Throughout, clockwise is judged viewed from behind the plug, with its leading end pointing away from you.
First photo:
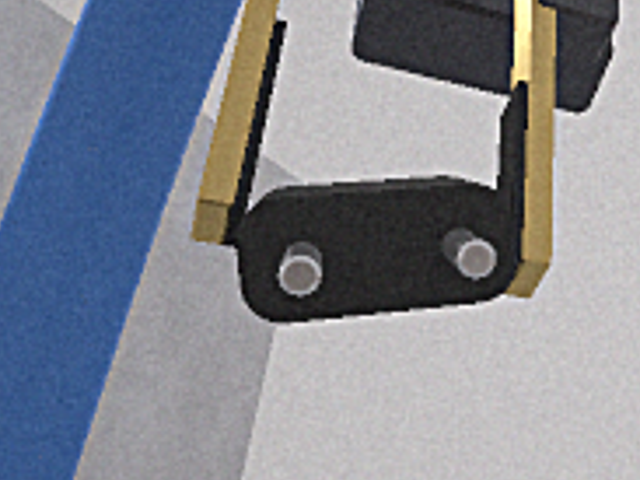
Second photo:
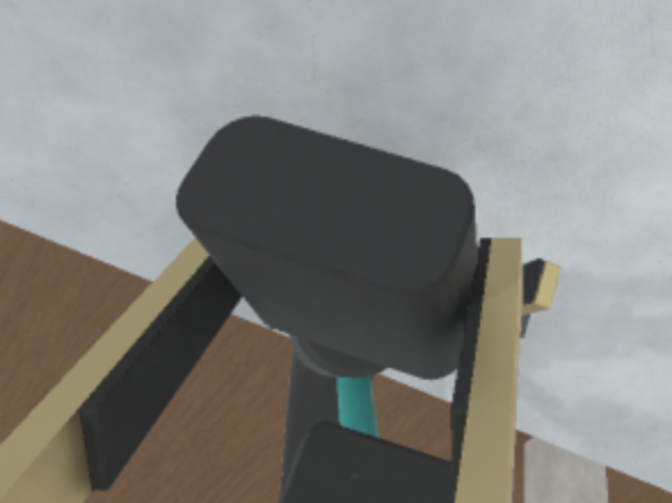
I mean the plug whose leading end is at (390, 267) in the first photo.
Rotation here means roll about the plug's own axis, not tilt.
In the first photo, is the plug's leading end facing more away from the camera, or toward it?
Toward
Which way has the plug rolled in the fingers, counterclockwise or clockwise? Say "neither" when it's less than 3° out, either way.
Clockwise
